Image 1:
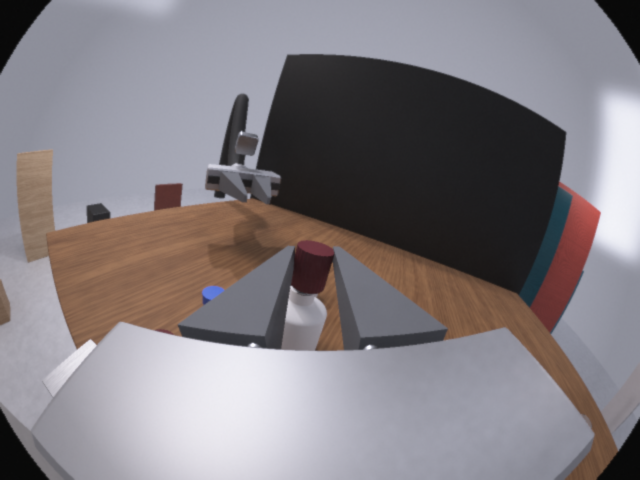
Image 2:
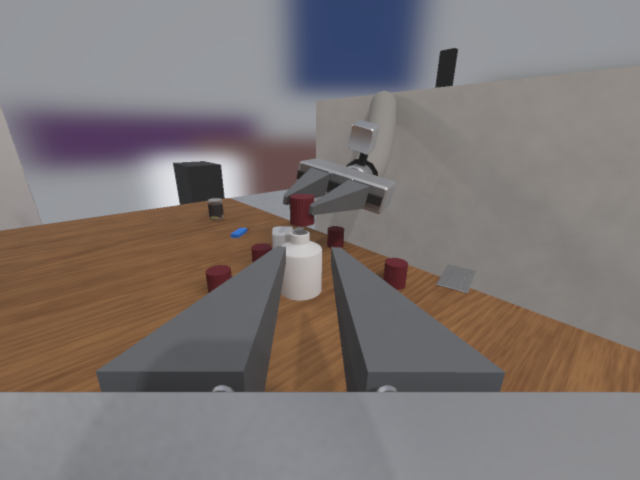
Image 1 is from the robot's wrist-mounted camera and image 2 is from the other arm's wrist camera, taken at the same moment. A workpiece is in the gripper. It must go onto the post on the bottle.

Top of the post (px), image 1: (303, 288)
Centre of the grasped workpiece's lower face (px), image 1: (306, 284)
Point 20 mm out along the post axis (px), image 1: (308, 267)
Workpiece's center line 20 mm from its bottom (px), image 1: (312, 261)
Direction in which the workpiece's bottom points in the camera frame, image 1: [-0.25, 0.92, 0.31]
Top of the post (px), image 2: (299, 232)
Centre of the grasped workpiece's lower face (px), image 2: (302, 222)
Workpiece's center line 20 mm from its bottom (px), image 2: (302, 206)
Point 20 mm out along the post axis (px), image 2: (299, 215)
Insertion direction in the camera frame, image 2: [-0.01, 0.94, 0.35]
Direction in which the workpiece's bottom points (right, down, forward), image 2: [-0.01, 0.94, 0.35]
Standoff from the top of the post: 9 mm
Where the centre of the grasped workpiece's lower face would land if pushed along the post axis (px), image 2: (302, 230)
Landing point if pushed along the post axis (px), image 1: (304, 293)
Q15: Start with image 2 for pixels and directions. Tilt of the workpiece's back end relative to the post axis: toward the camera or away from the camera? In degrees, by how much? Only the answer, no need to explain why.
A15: 0°
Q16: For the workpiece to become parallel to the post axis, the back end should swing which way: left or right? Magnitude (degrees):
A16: 0°
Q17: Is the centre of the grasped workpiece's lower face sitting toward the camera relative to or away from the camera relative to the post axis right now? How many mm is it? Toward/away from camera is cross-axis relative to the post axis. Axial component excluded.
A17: 8 mm away
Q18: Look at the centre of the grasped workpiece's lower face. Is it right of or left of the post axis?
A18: Right
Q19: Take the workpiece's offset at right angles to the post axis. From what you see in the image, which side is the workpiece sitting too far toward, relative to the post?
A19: The right
